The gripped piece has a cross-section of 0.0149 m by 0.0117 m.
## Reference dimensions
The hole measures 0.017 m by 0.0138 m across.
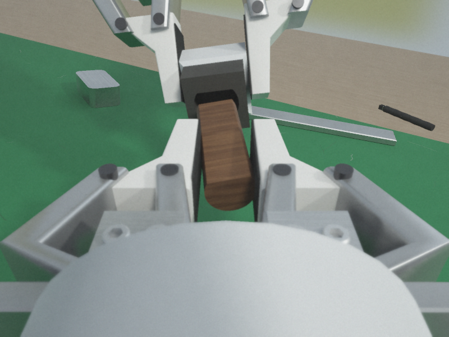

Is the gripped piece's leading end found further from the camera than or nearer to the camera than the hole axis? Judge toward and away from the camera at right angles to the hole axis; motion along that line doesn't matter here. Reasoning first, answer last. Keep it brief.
Leading end at [216, 111], hole at [216, 104]
Gap along the axis ≈ 3.2 mm
Pushed straight in, it lands at [216, 108]
Its miss has a component of 3.9 px further from the camera
Scale that way ≈ 2.4 px/mm
Offset = 3.9 / 2.4 = 1.6 mm
Final answer: Further
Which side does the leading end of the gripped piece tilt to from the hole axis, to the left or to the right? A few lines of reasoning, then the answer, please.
Leading end at [216, 111]
30 mm back along its center line: [225, 159]
If it were straight, that would be at [214, 157]
The difference has a component of 10.4 px to the right
At about 3.24 px/mm, that's 10.4 / 3.24 = 3.2 mm
Its back end leans asin(3.2 / 30) = 6° that way, so its leading end points to the left
Final answer: Left
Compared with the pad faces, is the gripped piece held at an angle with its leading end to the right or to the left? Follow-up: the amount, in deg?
Left, 6 deg
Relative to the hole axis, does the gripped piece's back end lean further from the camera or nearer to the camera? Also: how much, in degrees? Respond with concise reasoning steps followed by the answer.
Leading end at [216, 111]
30 mm back along its center line: [225, 159]
If it were straight, that would be at [214, 157]
The difference has a component of 2.2 px further from the camera
At about 2.68 px/mm, that's 2.2 / 2.68 = 0.8 mm
Its back end leans asin(0.8 / 30) = 2° that way, so its leading end points nearer to the camera
Final answer: Further, 2 deg
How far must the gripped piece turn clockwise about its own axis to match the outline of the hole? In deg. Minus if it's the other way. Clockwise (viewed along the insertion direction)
0
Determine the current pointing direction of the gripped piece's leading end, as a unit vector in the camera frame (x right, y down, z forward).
[-0.10, -0.61, 0.79]
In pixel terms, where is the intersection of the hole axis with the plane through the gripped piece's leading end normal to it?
[216, 108]
